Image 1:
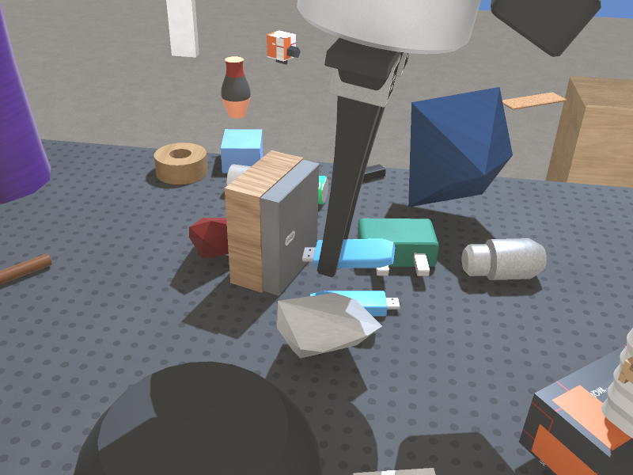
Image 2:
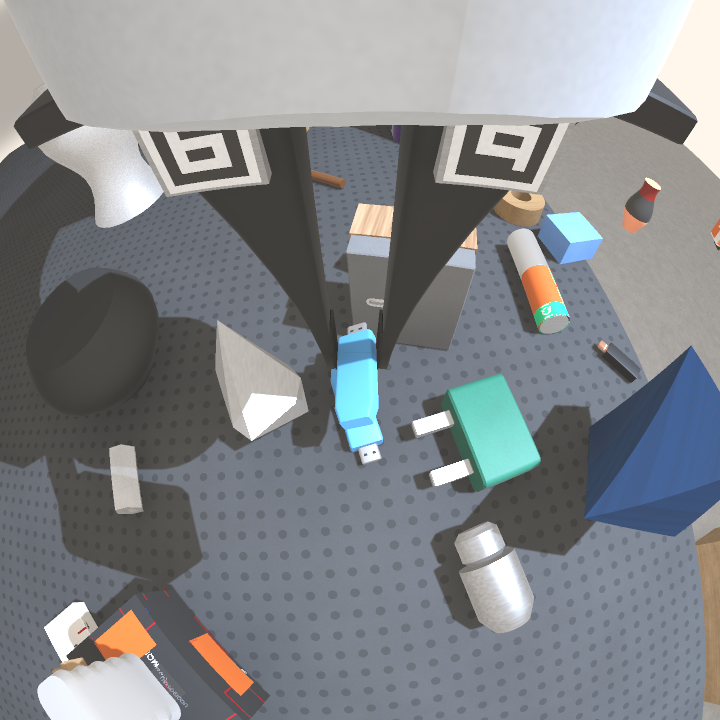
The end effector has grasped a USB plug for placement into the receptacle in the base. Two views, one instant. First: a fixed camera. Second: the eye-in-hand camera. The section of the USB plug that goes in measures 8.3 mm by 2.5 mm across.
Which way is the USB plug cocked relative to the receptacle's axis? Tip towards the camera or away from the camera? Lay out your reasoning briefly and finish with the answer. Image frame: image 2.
If it were straight, the USB plug would be seen about 56° from end-on
It's seen about 43° from end-on
Its back end leans 56 - 43 = 13° towards the camera, so its tip points away from the camera
Final answer: away

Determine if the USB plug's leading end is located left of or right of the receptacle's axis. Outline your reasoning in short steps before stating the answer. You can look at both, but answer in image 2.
Tip at (357, 326), receptacle at (379, 303)
Gap along the axis ≈ 11.5 mm
Pushed straight in, it lands at (362, 304)
Its miss has a component of 16.3 px left
Scale that way ≈ 2.37 px/mm
Offset = 16.3 / 2.37 = 6.9 mm
Final answer: left

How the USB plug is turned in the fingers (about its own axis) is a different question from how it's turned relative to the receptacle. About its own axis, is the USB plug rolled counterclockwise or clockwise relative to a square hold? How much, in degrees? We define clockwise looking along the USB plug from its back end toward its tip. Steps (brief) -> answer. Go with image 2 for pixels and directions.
Across its tip, its midline runs from (348, 329) to (366, 323)
Square in the fingers, that would run from (347, 326) to (367, 326)
So it's rolled about 22° counterclockwise
Final answer: 22° counterclockwise

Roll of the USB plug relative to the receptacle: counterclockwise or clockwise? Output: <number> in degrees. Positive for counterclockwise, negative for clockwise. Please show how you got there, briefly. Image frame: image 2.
Across its tip, its midline runs from (348, 329) to (366, 323)
Matched to the receptacle, that would run from (347, 326) to (367, 326)
So it's rolled about 21° counterclockwise
Final answer: 21

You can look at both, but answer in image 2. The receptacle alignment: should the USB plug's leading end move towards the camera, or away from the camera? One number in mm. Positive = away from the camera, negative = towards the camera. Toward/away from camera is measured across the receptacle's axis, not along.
-3.3

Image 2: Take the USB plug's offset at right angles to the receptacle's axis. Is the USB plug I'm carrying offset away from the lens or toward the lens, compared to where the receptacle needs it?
It's offset away from the lens.

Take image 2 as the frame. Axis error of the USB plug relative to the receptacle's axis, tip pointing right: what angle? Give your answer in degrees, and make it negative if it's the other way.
-9

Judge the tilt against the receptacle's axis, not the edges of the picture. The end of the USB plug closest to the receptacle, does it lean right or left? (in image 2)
It leans left.
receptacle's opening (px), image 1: (290, 238)
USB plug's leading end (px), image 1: (303, 254)
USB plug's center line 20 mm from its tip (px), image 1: (341, 253)
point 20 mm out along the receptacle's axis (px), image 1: (325, 247)
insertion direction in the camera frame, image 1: [-0.90, -0.25, 0.35]
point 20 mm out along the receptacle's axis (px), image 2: (371, 343)
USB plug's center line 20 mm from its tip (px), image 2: (356, 363)
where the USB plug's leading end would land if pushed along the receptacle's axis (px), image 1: (283, 248)
